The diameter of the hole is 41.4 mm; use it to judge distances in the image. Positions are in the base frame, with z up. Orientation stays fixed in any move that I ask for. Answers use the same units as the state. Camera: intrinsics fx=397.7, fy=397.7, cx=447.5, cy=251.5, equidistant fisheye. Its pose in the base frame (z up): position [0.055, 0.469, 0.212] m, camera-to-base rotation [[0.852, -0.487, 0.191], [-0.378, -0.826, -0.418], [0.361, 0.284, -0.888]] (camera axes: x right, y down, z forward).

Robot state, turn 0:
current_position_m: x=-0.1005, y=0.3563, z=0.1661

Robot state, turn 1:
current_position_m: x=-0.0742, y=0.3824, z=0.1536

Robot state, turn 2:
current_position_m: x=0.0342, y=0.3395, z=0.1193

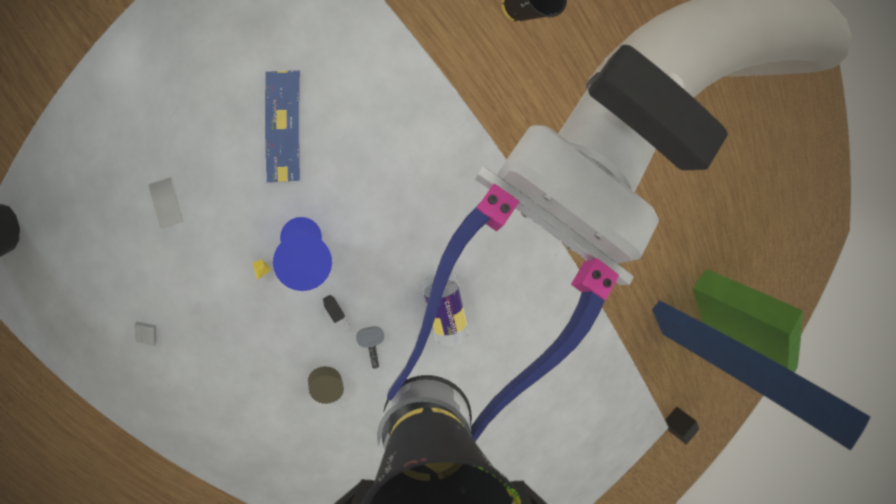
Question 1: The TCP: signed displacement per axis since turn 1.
x=0.1084, y=-0.0429, z=-0.0343

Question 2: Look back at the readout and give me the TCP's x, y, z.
x=0.0342, y=0.3395, z=0.1193
